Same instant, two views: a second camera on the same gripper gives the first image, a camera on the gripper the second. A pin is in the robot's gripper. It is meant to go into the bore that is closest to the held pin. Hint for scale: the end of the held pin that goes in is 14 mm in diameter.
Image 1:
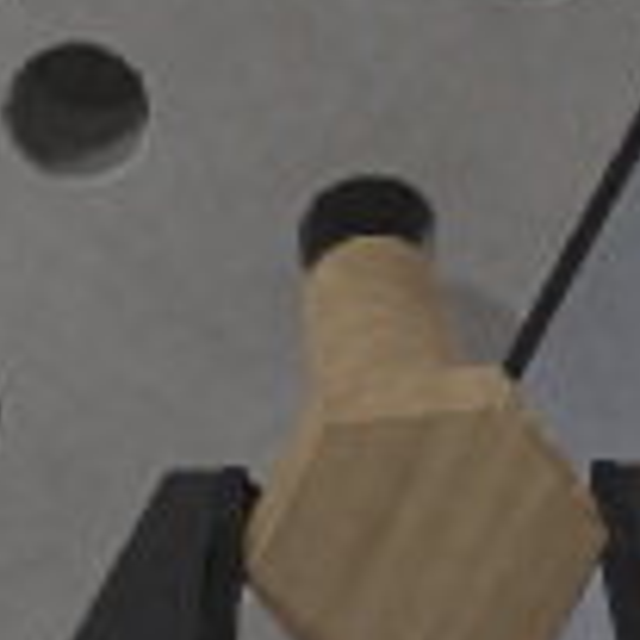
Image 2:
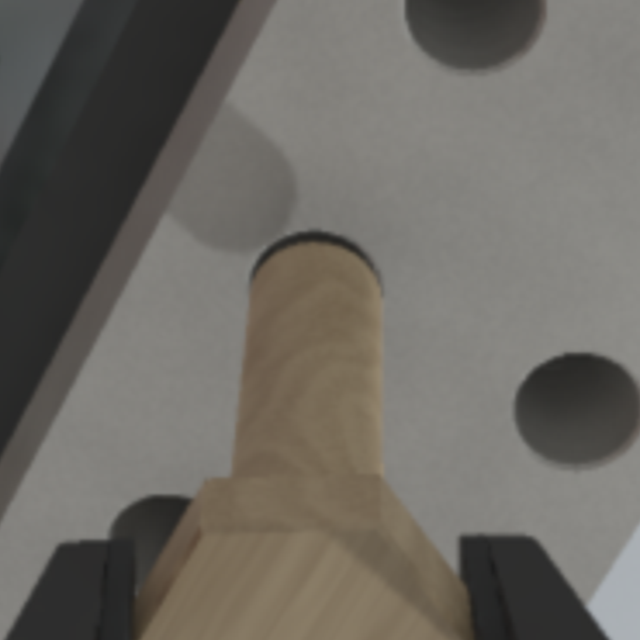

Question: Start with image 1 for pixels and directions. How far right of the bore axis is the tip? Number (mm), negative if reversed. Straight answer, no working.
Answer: -0.5

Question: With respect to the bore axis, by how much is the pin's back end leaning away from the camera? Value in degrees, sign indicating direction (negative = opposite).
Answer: -3

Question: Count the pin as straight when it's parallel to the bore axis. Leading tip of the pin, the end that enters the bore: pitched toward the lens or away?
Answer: Away

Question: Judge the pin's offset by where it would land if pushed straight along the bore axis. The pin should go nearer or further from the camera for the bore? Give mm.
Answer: Nearer, 3.0 mm.

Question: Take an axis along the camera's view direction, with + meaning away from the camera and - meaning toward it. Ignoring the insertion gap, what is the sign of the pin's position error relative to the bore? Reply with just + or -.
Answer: +

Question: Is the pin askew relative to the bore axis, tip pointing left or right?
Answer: left

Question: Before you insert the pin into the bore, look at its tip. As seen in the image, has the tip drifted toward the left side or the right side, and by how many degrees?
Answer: The left side, 2 degrees
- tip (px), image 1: (372, 301)
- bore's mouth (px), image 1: (371, 242)
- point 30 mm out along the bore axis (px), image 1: (385, 371)
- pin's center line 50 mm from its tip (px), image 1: (422, 532)
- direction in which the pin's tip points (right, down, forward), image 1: [-0.10, -0.16, 0.98]
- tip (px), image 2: (315, 300)
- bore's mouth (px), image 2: (313, 292)
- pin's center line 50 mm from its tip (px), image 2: (300, 615)
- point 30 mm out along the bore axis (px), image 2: (315, 439)
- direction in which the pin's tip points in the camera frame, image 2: [0.03, -0.37, 0.93]
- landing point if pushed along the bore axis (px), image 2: (314, 266)
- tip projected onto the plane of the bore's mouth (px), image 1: (369, 270)

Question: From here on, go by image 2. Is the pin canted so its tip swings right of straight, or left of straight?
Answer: Right
